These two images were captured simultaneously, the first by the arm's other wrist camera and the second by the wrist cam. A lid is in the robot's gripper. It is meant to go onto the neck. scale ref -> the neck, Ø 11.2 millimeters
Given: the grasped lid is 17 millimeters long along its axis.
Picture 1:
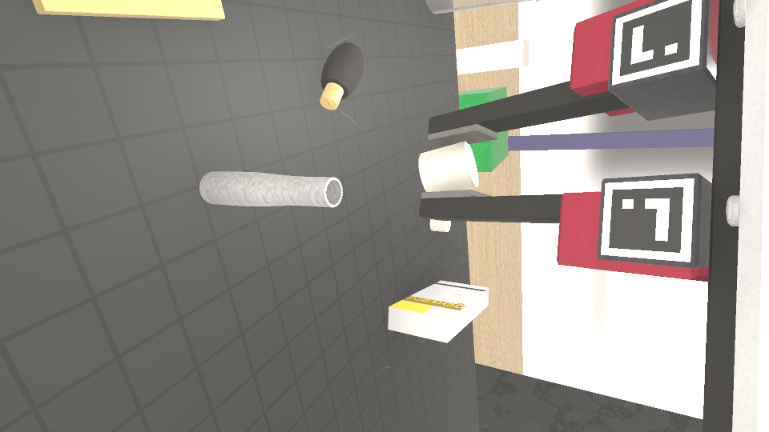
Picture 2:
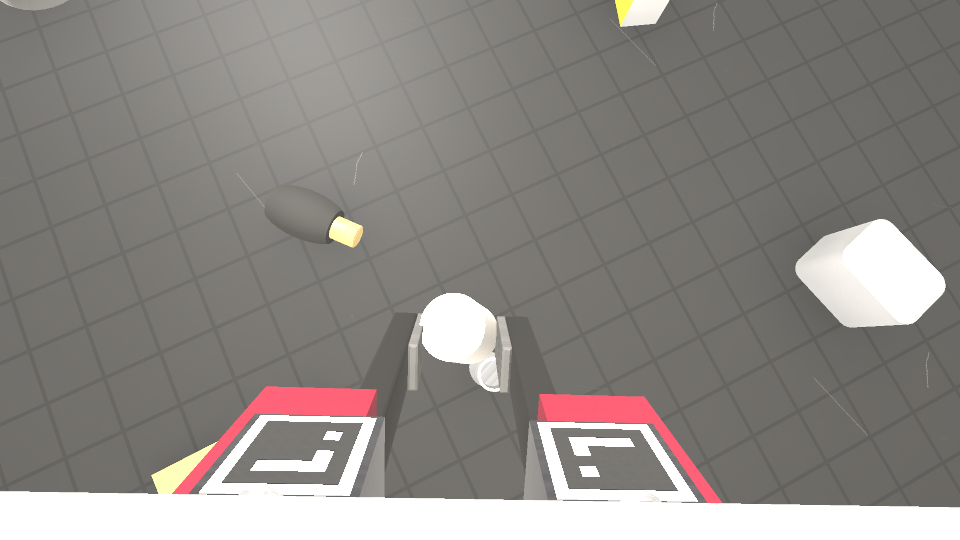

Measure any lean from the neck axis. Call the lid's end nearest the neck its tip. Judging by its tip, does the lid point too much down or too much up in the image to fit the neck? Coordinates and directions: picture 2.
down
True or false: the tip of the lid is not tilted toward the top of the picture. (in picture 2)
True
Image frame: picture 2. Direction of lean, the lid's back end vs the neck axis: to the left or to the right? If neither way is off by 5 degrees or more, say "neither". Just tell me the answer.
Left
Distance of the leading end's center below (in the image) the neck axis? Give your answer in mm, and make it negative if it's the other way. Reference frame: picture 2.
-12.4
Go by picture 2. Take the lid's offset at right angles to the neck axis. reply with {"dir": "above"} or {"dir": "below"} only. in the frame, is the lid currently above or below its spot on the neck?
{"dir": "above"}
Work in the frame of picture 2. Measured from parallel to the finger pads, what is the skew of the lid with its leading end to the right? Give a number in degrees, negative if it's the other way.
15.5
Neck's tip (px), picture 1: (333, 192)
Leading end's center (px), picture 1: (426, 175)
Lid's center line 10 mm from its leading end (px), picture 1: (453, 168)
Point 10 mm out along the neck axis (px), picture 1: (356, 193)
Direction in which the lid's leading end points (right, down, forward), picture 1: [-0.90, 0.20, 0.39]
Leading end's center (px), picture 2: (469, 333)
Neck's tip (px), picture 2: (494, 374)
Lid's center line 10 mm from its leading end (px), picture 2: (459, 329)
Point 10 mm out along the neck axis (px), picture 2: (496, 376)
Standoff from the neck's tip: 31.0 mm
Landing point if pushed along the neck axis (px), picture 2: (467, 336)
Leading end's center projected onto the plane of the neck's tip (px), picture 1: (355, 174)
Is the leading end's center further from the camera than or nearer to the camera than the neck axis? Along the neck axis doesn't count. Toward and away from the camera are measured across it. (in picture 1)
Further
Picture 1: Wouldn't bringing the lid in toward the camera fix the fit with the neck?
Yes
